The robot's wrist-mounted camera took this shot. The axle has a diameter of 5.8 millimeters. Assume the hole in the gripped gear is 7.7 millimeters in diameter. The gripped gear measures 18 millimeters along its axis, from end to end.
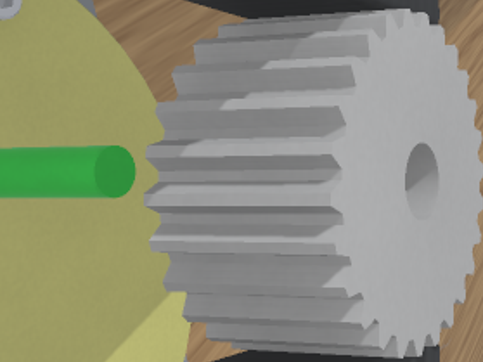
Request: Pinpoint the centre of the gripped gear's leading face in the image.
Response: (265, 182)

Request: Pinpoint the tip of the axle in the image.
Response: (115, 171)

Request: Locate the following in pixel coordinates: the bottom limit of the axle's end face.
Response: (115, 198)

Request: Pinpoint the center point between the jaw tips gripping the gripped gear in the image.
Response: (373, 182)

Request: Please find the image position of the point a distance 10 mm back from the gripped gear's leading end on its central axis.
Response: (351, 182)

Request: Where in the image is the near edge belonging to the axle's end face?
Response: (94, 171)

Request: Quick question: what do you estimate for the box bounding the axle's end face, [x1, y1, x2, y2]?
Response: [94, 145, 135, 198]

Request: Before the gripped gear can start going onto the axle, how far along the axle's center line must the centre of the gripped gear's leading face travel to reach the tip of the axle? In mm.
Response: 18.7 mm

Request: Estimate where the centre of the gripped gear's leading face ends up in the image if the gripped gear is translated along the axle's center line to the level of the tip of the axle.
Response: (118, 184)

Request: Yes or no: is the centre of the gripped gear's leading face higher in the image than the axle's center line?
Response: No

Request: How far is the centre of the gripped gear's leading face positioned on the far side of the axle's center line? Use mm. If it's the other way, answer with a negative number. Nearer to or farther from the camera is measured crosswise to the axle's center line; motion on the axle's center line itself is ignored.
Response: 0.4

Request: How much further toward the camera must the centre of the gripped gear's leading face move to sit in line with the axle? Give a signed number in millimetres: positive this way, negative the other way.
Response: 0.4
